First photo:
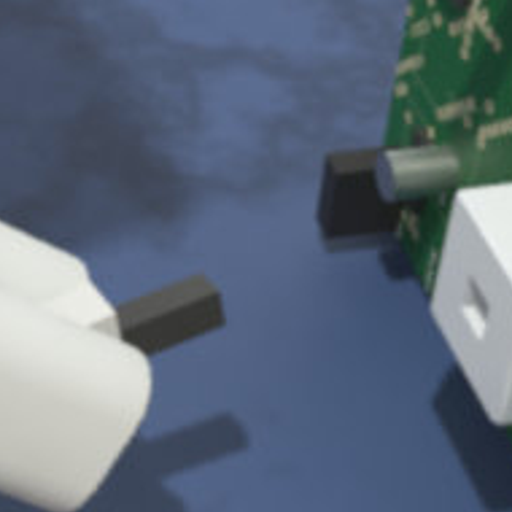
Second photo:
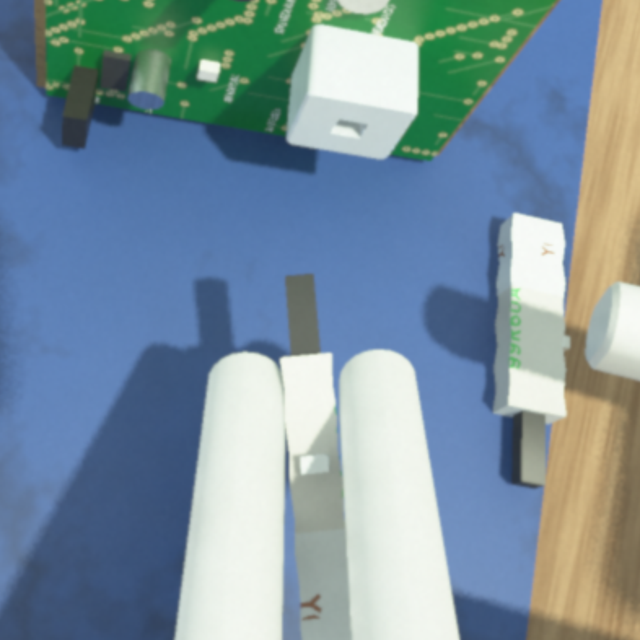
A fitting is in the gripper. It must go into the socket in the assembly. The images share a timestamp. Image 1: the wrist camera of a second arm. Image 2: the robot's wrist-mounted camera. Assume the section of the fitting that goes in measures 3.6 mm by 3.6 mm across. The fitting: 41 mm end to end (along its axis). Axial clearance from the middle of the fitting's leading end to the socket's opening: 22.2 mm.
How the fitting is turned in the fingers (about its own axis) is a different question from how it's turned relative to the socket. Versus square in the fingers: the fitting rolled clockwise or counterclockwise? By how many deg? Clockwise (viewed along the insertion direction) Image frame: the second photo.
0 deg

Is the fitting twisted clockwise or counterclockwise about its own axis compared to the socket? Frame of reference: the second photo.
counterclockwise

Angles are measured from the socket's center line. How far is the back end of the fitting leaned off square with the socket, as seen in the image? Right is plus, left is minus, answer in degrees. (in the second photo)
9°

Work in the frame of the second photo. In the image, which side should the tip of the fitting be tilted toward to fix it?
Right

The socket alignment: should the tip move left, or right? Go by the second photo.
right

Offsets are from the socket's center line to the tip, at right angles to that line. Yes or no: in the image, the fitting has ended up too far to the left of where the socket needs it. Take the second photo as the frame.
Yes

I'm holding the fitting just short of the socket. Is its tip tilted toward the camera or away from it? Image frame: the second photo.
Toward the camera.

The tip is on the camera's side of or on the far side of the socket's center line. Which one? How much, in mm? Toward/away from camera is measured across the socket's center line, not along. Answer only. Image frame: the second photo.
camera's side, 1.1 mm

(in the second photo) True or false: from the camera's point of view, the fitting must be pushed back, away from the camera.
True
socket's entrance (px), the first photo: (475, 307)
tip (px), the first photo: (214, 298)
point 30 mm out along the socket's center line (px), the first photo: (143, 353)
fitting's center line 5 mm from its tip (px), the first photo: (162, 319)
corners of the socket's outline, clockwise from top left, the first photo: (470, 275), (488, 306), (480, 339), (462, 308)
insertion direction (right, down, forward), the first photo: [0.98, -0.11, 0.18]
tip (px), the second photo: (299, 276)
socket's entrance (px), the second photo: (349, 128)
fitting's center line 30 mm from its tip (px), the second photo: (321, 541)
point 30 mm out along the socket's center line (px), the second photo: (337, 344)
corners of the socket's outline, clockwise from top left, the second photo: (338, 119), (367, 124), (359, 137), (331, 132)
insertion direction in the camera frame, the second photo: [0.07, -0.85, 0.53]
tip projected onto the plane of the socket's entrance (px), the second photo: (311, 122)
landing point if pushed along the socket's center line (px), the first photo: (451, 266)

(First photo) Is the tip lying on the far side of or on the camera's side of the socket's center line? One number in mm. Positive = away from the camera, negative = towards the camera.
+3.7

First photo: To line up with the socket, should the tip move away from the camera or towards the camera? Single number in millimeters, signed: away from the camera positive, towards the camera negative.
-3.7

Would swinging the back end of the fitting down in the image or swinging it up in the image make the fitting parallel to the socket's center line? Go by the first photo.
up

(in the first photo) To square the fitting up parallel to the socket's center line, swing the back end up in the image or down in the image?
up
